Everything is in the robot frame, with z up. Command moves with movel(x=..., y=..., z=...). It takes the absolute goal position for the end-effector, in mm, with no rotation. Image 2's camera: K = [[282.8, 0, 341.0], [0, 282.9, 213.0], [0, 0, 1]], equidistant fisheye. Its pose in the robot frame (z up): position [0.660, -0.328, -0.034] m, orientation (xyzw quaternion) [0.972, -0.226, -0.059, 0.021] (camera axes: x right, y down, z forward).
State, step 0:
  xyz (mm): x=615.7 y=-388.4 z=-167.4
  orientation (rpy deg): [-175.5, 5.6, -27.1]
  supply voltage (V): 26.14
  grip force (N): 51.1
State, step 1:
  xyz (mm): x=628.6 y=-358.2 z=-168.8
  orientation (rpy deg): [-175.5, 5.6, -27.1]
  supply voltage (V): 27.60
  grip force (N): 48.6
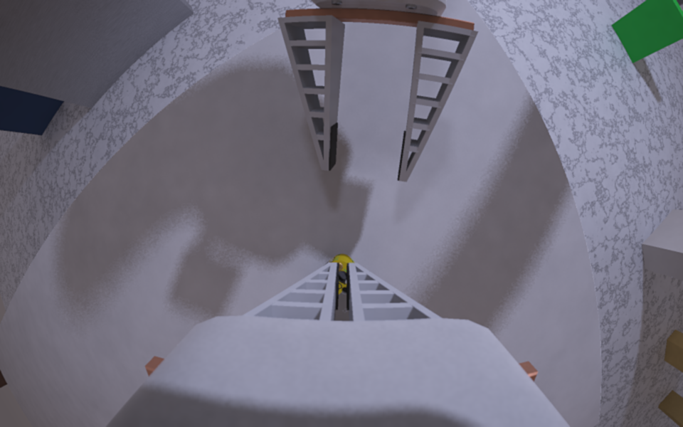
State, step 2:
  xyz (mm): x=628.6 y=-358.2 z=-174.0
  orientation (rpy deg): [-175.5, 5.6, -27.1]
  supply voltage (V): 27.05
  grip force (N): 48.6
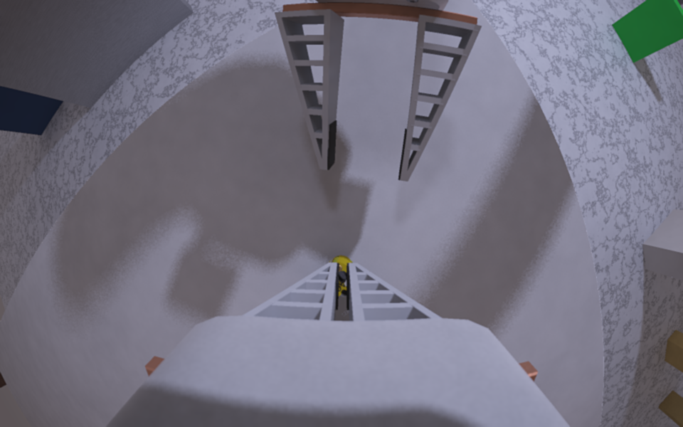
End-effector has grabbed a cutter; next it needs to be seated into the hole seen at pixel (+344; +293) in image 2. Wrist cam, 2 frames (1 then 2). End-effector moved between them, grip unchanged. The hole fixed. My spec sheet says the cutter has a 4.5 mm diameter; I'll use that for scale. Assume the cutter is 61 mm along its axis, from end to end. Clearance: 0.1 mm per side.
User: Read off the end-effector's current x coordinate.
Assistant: 628.6 mm

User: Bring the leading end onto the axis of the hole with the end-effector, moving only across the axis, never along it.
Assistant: movel(x=624.7, y=-367.7, z=-174.0)
